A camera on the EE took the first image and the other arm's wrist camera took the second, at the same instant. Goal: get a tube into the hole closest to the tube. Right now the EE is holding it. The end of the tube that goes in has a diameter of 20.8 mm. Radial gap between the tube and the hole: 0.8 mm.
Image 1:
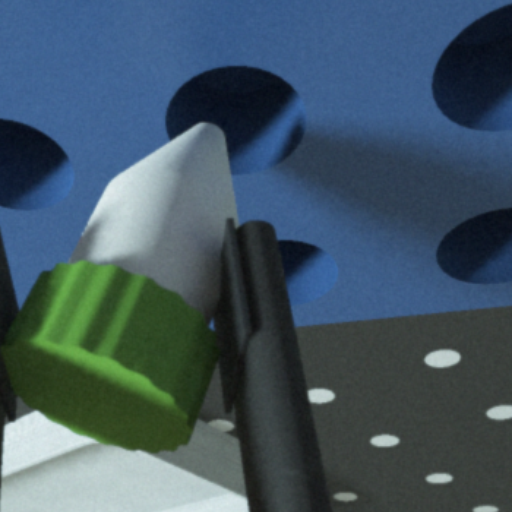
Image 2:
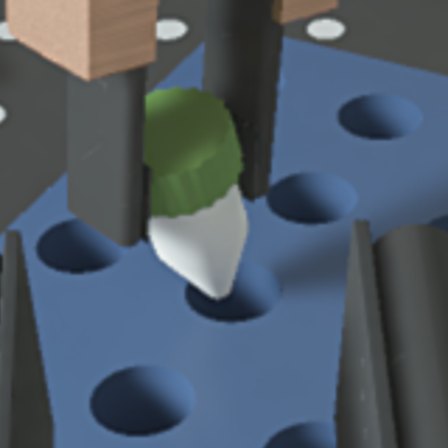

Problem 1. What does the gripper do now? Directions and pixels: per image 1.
Tilt the tube's rear end 14° right, pivoting on its tip. Shift the tube 4.0 mm right. Then slide it straight in.

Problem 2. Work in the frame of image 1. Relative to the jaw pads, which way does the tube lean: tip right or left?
right

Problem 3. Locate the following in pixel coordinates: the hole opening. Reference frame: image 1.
[235, 124]

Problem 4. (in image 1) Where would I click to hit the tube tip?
[208, 135]

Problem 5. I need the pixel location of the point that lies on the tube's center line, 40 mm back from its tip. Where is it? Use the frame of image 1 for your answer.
[117, 342]

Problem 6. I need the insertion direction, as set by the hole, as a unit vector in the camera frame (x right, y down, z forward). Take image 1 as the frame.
[0.09, -0.83, 0.55]

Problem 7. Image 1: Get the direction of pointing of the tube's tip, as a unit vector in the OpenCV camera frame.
[0.33, -0.79, 0.51]

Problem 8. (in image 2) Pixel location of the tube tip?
[219, 288]

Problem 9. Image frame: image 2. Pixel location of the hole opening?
[233, 291]

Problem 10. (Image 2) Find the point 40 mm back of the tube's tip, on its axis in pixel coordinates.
[177, 162]

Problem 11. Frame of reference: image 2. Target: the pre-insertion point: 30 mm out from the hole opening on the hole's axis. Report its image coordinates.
[227, 182]

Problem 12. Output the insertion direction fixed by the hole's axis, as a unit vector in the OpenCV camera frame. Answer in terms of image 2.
[0.02, 0.72, 0.69]

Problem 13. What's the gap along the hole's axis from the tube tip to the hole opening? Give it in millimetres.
3.0 mm

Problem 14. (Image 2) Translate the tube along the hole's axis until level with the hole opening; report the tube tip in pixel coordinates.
[220, 299]

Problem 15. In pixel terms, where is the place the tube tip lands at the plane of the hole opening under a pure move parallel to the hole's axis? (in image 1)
[209, 122]
